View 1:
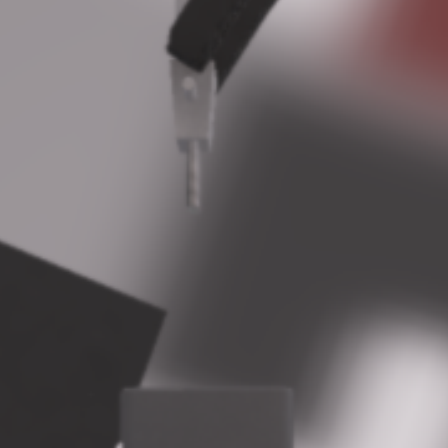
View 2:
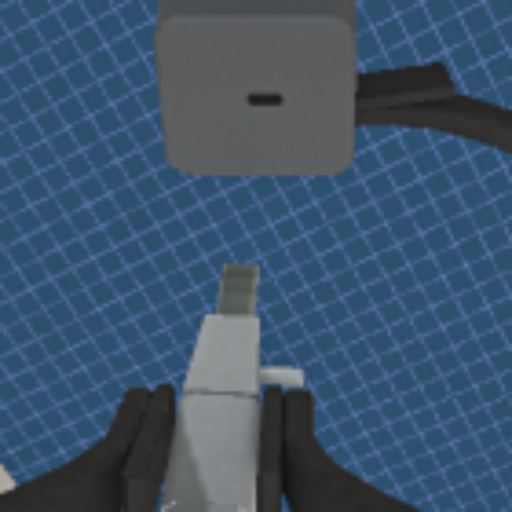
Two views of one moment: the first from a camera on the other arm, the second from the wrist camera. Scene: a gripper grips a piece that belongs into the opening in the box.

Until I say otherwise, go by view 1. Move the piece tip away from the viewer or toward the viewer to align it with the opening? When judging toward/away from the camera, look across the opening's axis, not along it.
Toward

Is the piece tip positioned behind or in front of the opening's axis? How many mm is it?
1.8 mm behind
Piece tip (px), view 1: (193, 209)
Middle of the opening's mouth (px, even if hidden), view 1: (212, 393)
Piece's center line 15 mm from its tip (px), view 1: (193, 117)
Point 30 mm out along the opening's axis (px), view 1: (212, 201)
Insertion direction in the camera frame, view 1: [0.00, 1.00, -0.02]
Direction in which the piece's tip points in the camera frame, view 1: [0.00, 1.00, -0.06]
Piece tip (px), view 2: (241, 269)
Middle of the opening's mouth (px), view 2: (265, 99)
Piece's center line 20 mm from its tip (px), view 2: (224, 394)
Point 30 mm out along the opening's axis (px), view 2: (253, 255)
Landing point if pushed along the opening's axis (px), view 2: (253, 118)
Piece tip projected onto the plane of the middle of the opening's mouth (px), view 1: (194, 393)

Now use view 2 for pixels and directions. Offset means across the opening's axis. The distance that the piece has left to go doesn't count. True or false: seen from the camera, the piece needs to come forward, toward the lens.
True
